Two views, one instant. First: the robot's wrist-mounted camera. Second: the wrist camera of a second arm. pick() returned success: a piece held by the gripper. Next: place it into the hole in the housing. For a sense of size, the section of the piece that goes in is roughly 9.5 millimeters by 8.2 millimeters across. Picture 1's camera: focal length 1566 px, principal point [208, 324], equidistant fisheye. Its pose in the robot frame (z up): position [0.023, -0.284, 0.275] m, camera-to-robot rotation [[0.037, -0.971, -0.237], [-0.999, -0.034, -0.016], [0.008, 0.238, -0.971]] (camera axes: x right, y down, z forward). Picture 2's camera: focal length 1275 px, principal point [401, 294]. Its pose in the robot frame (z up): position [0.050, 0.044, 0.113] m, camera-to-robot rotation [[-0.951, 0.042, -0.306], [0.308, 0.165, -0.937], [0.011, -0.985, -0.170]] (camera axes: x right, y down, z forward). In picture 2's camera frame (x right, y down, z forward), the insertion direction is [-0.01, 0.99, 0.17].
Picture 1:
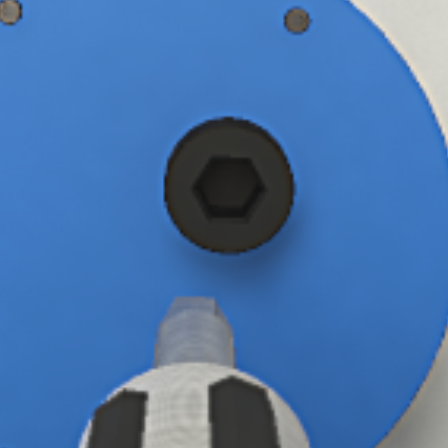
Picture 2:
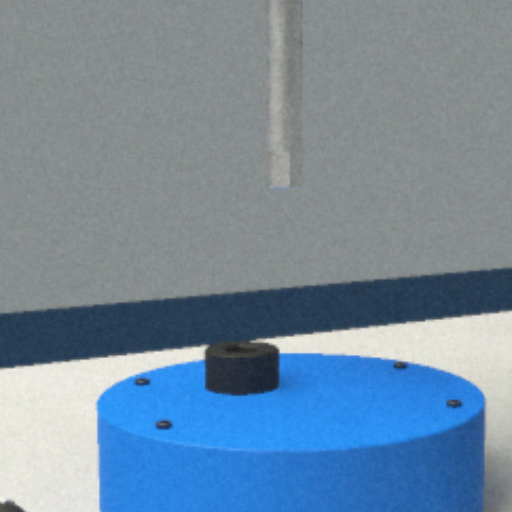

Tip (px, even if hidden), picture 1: [194, 328]
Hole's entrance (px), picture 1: [229, 190]
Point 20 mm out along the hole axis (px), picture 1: [232, 212]
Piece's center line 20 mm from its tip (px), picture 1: [194, 370]
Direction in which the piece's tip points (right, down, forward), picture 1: [-0.01, -0.24, 0.97]
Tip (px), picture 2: [284, 187]
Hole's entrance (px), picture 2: [241, 348]
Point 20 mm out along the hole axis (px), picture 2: [241, 275]
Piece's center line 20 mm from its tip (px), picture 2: [284, 111]
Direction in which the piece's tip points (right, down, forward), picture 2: [-0.01, 0.99, 0.17]
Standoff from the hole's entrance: 43.6 mm
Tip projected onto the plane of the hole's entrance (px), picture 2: [285, 349]
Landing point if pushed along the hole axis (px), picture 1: [194, 259]
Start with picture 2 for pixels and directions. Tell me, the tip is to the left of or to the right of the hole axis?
Right
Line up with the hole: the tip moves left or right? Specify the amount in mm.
11.8 mm left
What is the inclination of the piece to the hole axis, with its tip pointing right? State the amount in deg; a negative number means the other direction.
0
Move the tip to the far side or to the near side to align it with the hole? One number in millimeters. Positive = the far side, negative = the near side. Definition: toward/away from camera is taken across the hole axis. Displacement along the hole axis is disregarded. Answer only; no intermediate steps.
2.5
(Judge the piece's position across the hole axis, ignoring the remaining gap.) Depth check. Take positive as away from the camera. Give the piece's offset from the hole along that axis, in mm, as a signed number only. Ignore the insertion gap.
-2.5
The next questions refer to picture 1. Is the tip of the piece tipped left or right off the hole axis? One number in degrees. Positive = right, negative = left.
0
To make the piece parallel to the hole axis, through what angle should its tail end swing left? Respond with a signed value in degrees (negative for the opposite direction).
0
